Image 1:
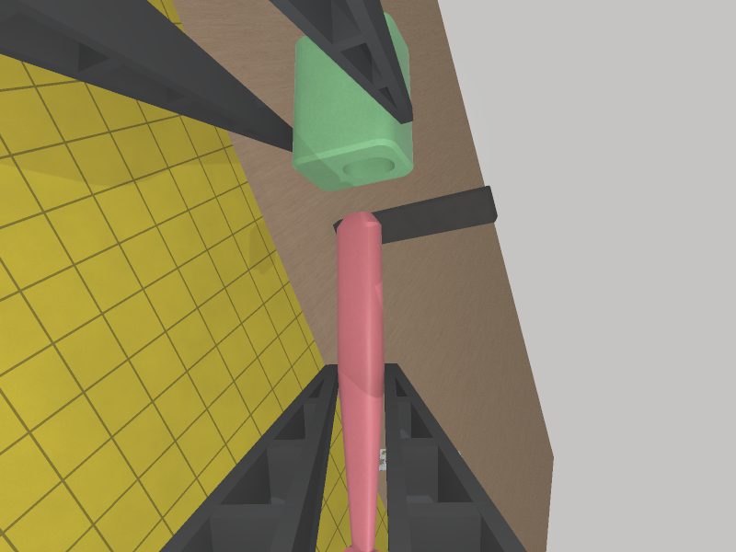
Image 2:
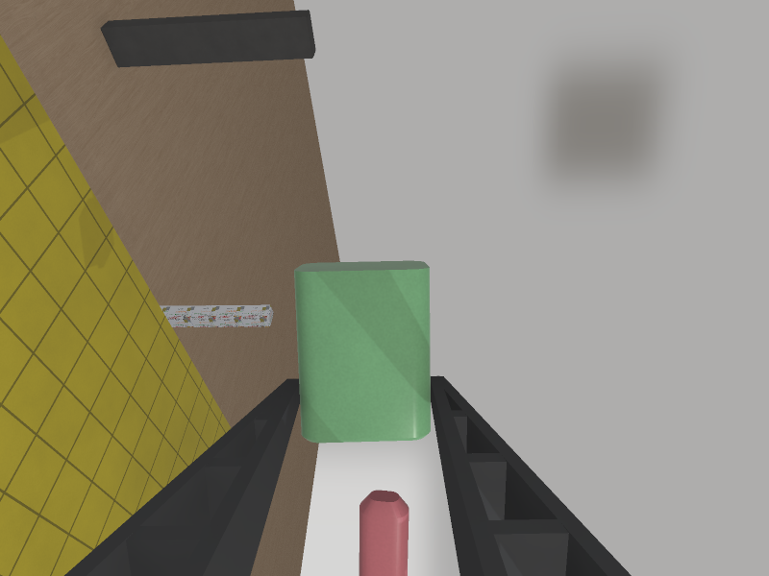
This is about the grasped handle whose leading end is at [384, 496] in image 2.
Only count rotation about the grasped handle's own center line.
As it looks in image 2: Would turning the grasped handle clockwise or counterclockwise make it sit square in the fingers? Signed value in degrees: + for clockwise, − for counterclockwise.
-31

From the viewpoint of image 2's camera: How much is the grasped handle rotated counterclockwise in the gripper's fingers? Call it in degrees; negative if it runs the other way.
-31

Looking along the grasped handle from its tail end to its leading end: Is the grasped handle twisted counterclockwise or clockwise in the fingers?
counterclockwise

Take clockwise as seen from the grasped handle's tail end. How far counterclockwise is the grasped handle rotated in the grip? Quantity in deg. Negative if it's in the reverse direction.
+31
